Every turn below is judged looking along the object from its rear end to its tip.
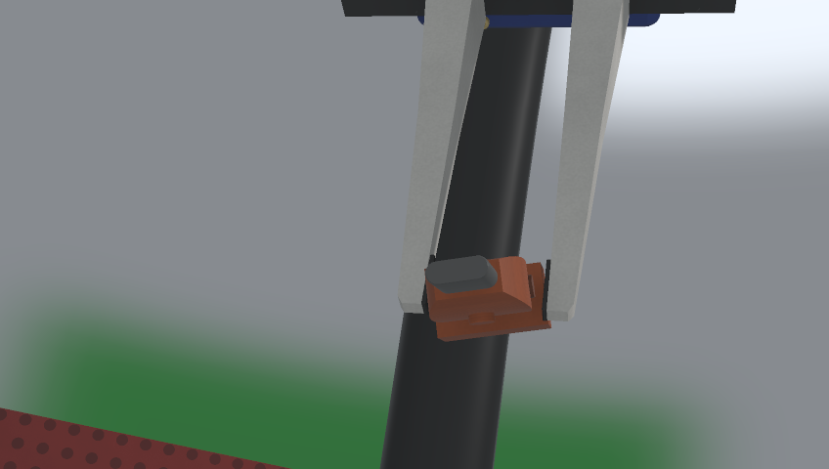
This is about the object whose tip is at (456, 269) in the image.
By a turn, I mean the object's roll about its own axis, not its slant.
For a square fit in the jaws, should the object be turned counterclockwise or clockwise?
Counterclockwise

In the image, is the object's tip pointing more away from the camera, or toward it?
Toward

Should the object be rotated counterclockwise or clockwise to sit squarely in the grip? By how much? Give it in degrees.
Counterclockwise, 10°
